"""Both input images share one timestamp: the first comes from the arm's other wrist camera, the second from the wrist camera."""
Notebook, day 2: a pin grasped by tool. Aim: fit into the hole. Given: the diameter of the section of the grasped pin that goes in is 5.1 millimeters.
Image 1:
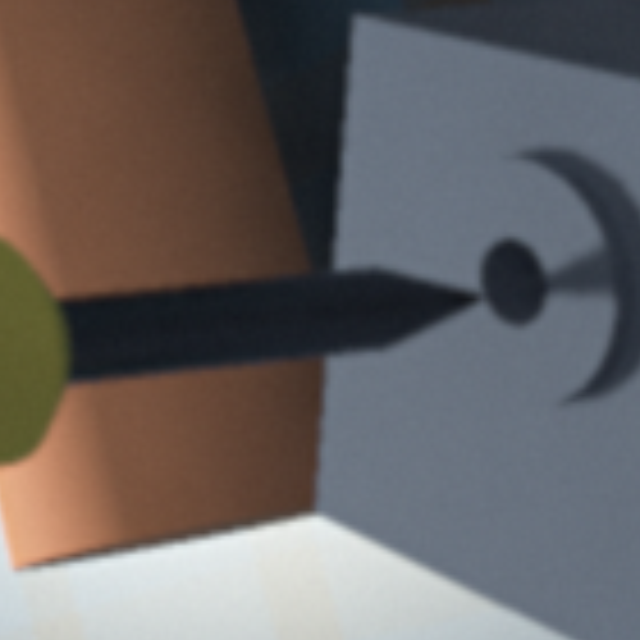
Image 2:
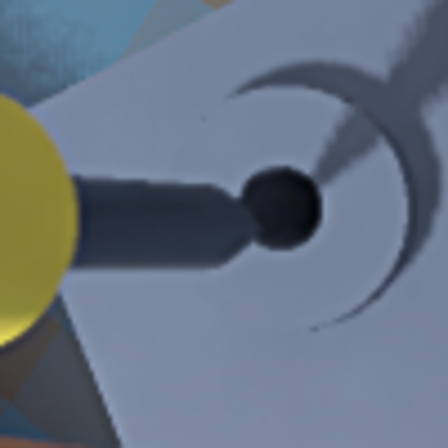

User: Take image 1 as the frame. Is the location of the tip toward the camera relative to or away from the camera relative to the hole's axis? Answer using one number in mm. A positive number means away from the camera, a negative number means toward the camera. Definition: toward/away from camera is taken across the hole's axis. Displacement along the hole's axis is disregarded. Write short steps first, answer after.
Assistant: Image 1: tip at (476, 298), hole at (513, 282)
Image 2: tip at (260, 228), hole at (279, 208)
Let g be the gap along the axis, d the offset away from image 1's camera, and s the offset downward in image 1
s ≈ 0.7 mm
In image 1 it looks 2.2 mm out along the axis: 0.73 g + 0.69 d = 2.2
In image 2 it looks 1.3 mm across the axis (down is positive): 0.69 d + 0.73 s = 1.3
Solving: g = 1.9 mm, d = 1.1 mm
Answer: +1.1
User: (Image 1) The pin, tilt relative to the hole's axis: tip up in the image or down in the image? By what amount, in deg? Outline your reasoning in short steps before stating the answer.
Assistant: Tip at (476, 298)
30 mm back along its center line: (67, 341)
If it were straight, that would be at (63, 354)
The difference has a component of 12.4 px up in the image
At about 17.54 px/mm, that's 12.4 / 17.54 = 0.7 mm
Its back end leans asin(0.7 / 30) = 1° that way, so its tip points down in the image
Answer: Down, 1 deg
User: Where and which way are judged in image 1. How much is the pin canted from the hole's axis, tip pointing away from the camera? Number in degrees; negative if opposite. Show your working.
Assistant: If it were straight, the pin would be seen about 47° from end-on
It's seen about 46° from end-on
Its back end leans 47 - 46 = 1° toward the camera, so its tip points away from the camera
Answer: +1
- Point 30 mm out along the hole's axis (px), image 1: (101, 337)
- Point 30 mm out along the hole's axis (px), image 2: (35, 213)
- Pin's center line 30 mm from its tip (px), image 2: (8, 220)
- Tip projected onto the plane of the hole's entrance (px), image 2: (274, 228)
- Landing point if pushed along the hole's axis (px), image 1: (501, 294)
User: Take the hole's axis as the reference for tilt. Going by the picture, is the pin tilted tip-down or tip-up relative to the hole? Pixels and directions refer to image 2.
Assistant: tip-down
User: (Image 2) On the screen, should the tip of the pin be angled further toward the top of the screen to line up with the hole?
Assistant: Yes
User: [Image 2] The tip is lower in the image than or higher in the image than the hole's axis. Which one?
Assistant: Lower
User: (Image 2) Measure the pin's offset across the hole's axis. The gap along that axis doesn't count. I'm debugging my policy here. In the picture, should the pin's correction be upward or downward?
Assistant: Upward
